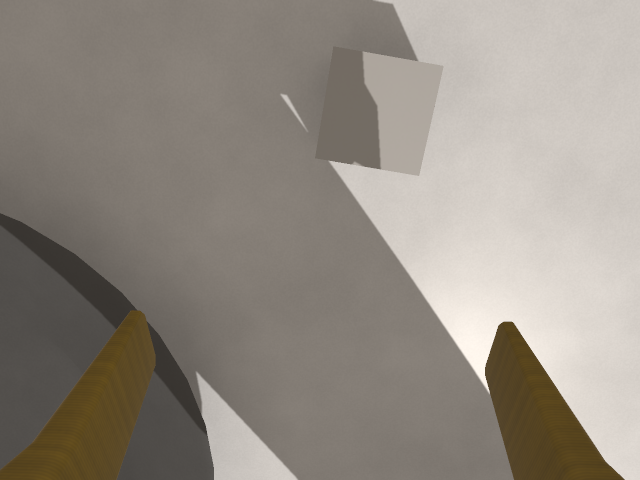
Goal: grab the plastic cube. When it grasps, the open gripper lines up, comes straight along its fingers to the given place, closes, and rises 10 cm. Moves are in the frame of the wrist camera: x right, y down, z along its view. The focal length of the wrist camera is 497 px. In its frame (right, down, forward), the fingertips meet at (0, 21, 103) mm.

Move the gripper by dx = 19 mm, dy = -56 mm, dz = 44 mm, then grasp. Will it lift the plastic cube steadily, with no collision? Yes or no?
Yes

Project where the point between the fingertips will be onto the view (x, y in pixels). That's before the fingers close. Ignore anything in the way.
(383, 121)

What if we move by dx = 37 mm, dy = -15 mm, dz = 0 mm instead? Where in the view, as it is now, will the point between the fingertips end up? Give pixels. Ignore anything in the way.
(496, 270)
